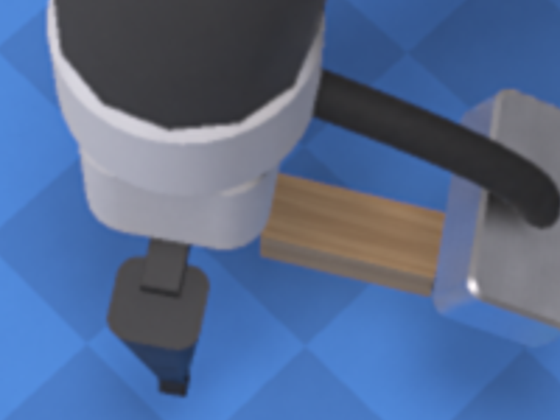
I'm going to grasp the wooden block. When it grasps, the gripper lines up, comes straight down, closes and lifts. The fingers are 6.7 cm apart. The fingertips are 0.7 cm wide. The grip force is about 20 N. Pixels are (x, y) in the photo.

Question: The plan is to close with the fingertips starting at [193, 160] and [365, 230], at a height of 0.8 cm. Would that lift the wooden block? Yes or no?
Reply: No
